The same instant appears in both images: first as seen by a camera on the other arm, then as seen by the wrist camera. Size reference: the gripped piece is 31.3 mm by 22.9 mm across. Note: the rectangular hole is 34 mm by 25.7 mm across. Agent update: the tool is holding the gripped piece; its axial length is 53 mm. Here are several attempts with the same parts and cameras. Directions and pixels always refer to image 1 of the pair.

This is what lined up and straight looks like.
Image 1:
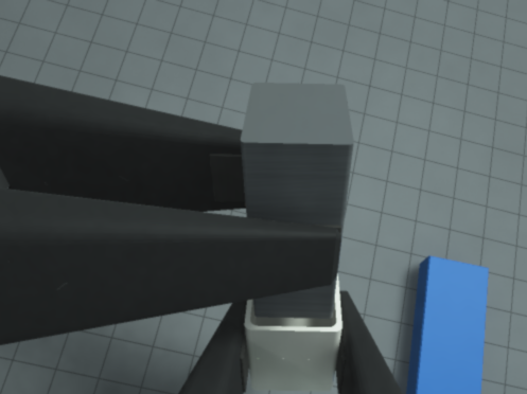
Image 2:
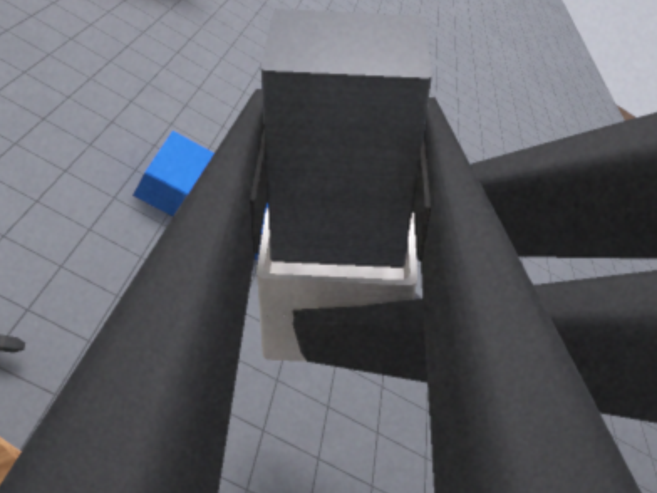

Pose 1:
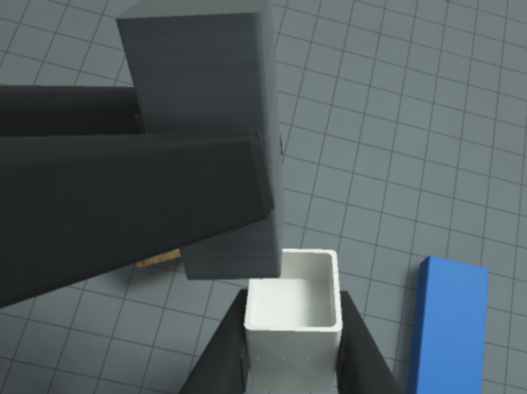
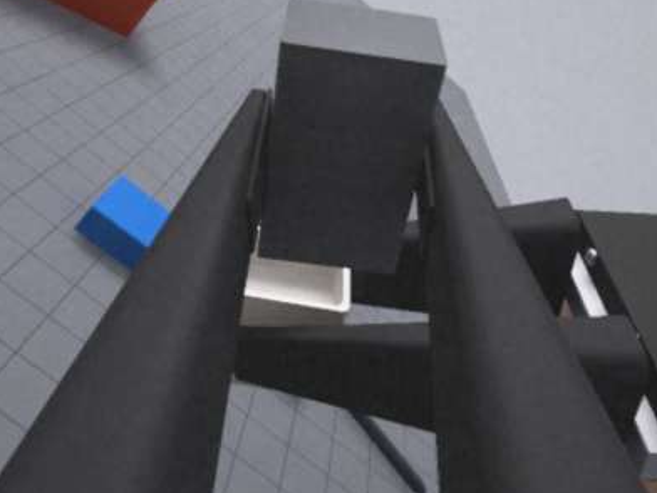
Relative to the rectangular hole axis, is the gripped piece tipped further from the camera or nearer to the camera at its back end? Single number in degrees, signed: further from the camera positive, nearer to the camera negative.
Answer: +4
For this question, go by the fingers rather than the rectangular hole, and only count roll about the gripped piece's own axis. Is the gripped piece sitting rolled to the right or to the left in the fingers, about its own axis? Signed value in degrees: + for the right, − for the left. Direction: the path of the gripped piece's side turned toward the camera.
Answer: 0
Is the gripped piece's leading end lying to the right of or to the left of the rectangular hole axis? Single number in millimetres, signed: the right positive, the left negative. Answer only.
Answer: -15.2
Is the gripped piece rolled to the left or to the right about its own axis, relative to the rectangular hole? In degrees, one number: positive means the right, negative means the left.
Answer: 0
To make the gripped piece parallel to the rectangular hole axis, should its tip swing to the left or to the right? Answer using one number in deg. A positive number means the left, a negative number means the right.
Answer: +3
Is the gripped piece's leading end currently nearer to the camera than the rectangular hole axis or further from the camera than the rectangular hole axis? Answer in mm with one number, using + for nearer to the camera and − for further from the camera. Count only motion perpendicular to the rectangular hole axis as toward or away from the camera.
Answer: +6.9
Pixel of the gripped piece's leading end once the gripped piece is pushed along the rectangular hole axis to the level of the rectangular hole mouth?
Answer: [246, 303]

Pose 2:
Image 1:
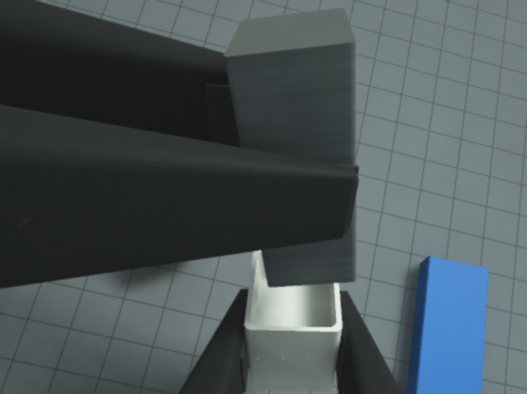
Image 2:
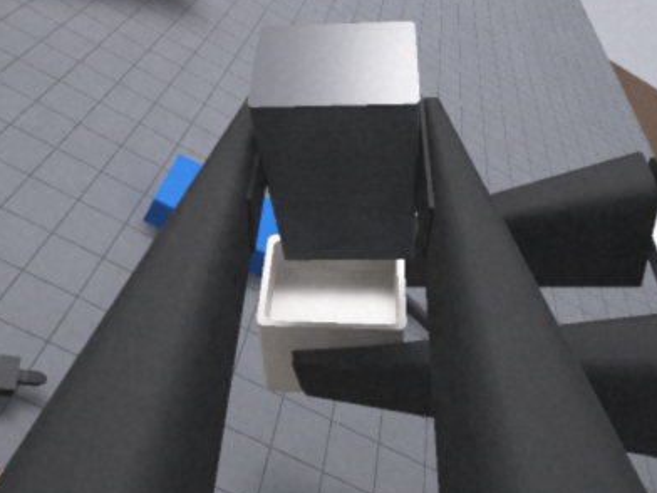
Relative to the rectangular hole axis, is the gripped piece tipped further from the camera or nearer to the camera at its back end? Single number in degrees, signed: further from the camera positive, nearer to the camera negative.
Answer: +4
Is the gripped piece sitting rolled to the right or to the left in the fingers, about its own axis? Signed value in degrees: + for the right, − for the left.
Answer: 0
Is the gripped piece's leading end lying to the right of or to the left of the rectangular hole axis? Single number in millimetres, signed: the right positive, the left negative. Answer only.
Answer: +4.6
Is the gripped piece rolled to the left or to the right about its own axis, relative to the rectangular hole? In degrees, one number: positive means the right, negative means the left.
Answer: 0
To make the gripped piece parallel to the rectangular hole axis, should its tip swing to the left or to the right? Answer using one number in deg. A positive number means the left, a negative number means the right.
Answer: +7
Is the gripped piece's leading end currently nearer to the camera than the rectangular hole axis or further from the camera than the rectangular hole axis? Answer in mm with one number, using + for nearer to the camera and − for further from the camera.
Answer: +3.7
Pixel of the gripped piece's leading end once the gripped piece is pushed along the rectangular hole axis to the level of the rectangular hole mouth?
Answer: [308, 295]

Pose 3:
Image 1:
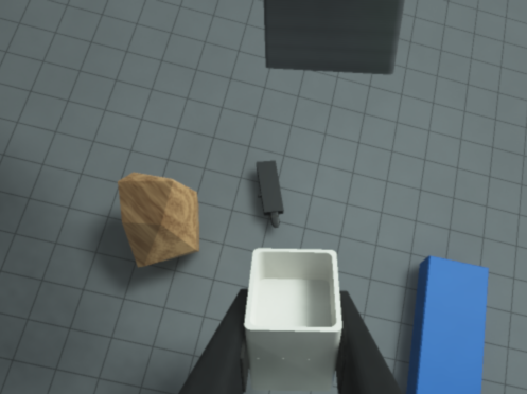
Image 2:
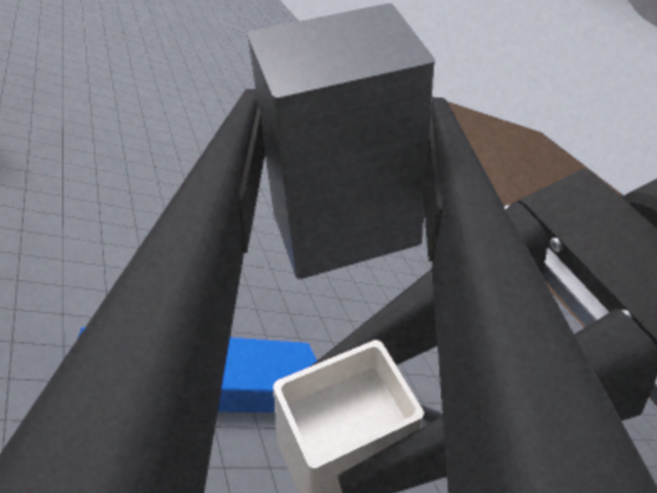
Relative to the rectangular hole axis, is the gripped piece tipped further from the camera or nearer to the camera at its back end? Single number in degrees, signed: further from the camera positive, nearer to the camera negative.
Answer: +4
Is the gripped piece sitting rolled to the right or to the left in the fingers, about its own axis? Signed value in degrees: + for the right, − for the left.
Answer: +20
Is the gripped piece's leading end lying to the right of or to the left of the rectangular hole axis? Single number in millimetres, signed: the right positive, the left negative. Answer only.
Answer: +7.3
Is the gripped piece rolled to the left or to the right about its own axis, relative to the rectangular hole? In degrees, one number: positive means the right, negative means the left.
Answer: -8
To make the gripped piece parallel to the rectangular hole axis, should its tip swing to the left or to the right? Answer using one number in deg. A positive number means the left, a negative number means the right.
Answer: +1
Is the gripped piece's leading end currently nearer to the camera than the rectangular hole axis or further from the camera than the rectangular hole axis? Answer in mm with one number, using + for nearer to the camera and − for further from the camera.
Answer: 0.0
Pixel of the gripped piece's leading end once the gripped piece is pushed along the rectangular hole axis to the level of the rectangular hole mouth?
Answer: [317, 287]

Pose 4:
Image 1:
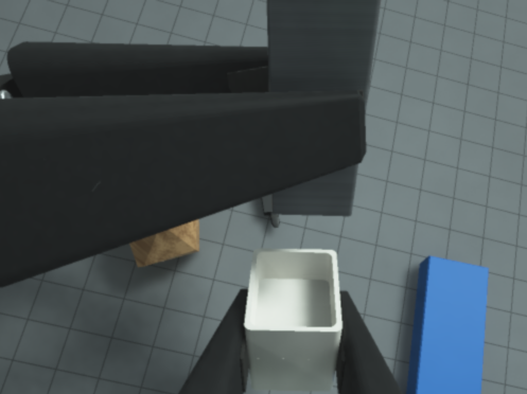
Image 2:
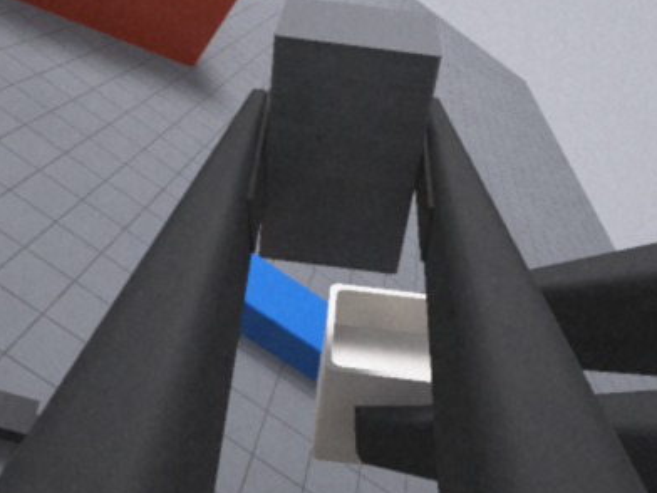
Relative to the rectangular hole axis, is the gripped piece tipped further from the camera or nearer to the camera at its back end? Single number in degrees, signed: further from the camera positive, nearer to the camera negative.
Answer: 0
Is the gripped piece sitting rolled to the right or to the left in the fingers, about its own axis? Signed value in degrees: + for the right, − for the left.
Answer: -1
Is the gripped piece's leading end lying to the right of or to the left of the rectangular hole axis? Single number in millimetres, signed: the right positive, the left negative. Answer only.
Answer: +4.4
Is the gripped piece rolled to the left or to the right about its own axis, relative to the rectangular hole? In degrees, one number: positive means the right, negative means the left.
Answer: 0
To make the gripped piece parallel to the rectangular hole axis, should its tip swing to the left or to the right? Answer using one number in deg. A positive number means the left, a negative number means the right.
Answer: 0
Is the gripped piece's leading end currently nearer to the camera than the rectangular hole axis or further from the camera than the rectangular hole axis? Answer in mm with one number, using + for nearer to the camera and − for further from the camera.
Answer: -20.6
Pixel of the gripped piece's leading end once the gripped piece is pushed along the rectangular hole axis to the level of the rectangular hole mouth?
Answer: [308, 245]
